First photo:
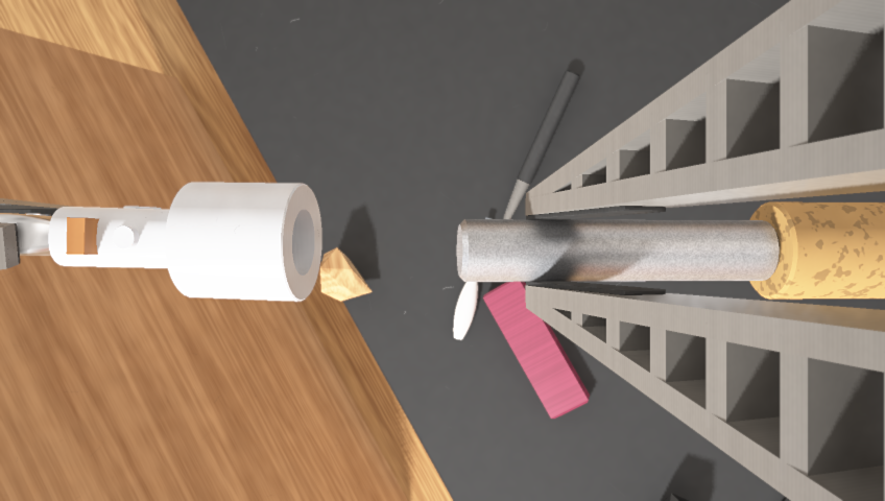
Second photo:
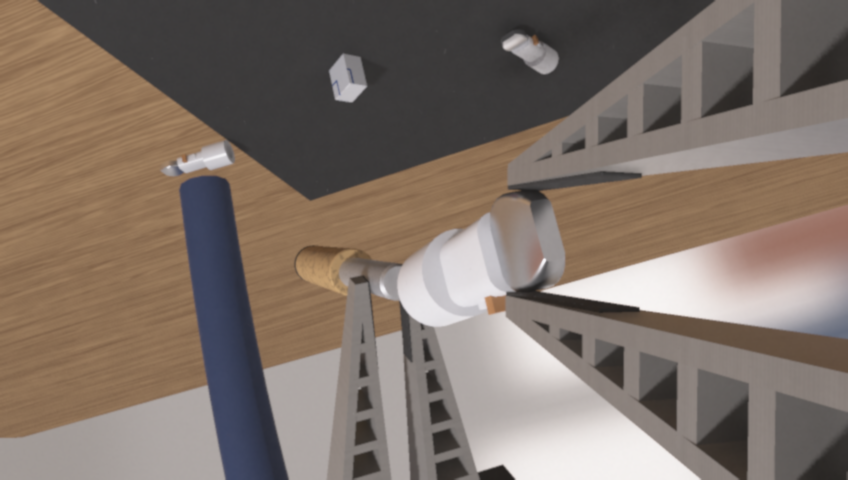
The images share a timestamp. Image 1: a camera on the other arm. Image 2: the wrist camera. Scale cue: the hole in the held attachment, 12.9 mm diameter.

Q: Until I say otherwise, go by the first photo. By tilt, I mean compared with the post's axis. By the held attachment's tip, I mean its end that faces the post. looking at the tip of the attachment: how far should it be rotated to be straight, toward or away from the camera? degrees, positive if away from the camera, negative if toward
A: +13.6°
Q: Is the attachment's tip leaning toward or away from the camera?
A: It's leaning toward the camera.
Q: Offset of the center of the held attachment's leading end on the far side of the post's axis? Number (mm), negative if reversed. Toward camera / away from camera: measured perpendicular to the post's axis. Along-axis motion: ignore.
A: 0.4
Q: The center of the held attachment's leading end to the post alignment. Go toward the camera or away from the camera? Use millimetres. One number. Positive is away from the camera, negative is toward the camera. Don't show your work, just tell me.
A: -0.4
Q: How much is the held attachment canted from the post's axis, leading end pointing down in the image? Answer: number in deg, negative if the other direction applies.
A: 1.4
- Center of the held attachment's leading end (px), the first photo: [303, 242]
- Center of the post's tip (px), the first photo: [459, 250]
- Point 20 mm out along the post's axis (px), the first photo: [357, 250]
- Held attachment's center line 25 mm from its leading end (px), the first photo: [183, 239]
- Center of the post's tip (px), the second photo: [398, 282]
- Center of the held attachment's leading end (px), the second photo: [435, 286]
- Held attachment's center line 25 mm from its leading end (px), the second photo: [468, 270]
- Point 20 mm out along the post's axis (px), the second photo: [418, 286]
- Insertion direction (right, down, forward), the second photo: [-0.33, -0.01, 0.94]
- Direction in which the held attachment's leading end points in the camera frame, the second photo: [-0.31, 0.23, 0.92]
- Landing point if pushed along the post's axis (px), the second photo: [403, 280]
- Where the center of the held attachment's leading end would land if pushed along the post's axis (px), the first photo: [459, 242]
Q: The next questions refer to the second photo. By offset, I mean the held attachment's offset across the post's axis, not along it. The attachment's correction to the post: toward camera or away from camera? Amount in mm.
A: Toward camera, 1.3 mm.
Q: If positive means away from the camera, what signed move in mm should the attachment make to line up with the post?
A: -1.3 mm
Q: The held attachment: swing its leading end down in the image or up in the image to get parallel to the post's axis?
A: Up
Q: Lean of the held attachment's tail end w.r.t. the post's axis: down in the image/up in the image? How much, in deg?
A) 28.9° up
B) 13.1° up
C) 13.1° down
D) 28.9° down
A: B
